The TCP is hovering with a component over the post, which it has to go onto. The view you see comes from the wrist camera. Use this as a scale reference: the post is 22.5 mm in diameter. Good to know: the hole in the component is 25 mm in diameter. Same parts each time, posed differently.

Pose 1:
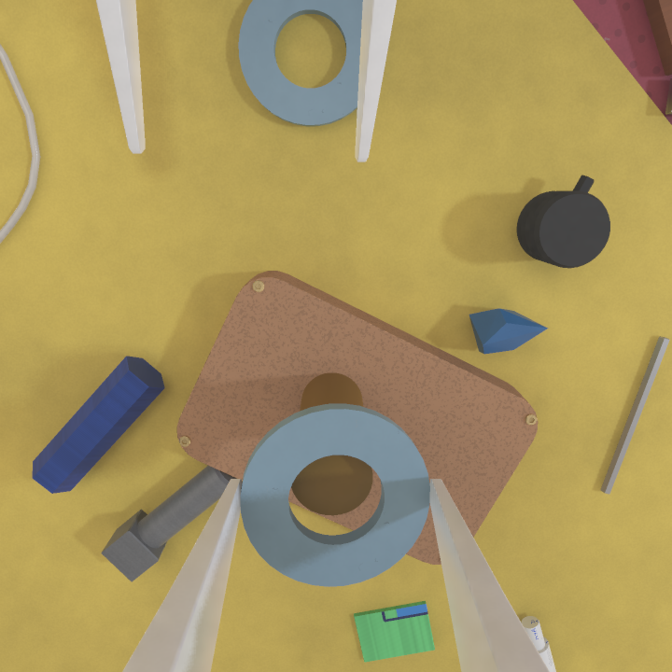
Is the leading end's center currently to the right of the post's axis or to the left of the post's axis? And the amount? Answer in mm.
Right, 1 mm
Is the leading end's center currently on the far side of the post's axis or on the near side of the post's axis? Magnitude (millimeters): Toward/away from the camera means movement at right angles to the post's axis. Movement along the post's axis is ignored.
Far side, 3 mm
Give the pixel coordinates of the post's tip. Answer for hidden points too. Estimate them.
(331, 477)

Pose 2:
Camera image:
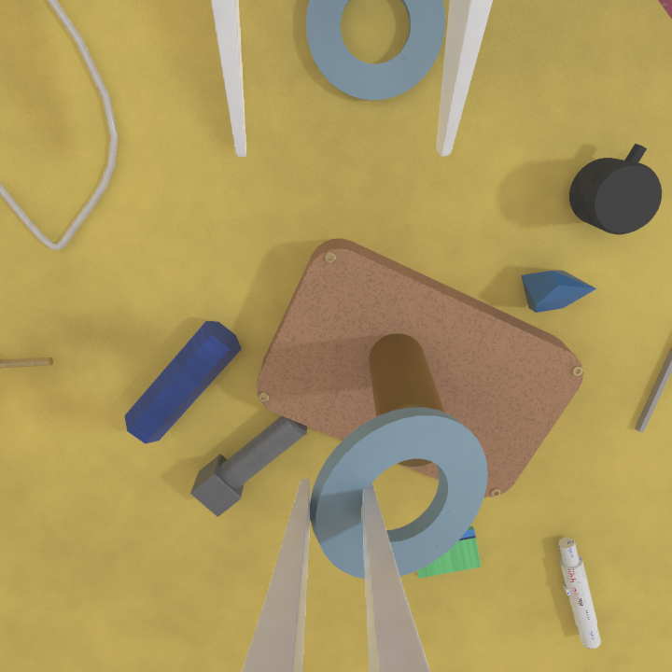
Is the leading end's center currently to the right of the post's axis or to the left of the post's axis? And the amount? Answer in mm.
Left, 8 mm
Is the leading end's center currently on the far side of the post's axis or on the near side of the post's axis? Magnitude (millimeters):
Near side, 2 mm
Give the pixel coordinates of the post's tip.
(415, 435)
